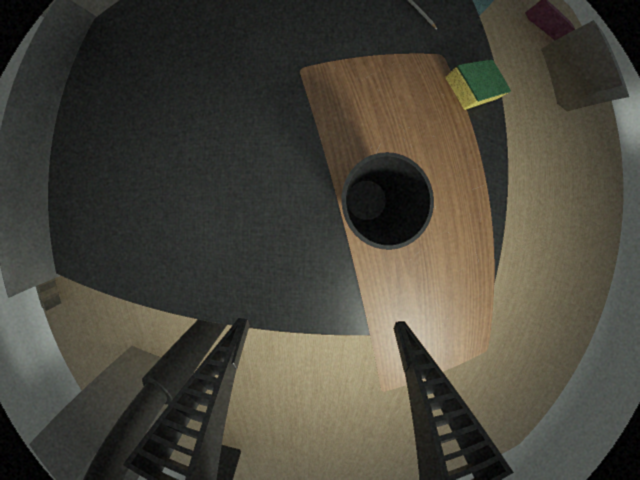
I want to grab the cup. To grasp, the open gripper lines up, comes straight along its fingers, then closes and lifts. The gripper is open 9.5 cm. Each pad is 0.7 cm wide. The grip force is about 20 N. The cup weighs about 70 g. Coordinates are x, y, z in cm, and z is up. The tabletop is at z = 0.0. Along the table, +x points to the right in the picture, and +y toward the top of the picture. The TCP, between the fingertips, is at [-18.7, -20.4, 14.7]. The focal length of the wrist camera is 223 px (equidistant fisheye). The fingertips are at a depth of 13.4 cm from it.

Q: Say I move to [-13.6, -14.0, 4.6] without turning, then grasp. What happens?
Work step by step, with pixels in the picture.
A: Open fingertips: [326, 211] and [416, 214]
Their height above the table: 4.6 cm
Way in: clear.
The fingers overlap it by 6.0 cm from their tips.
Width at the pads: 6.0 cm
Once gripped, the pads press on it about 20° from head-on.
Weight: about 70 g
Center of mass: [375, 200]
The pads can hold that.
Answer: It's held firmly, and lifts cleanly.
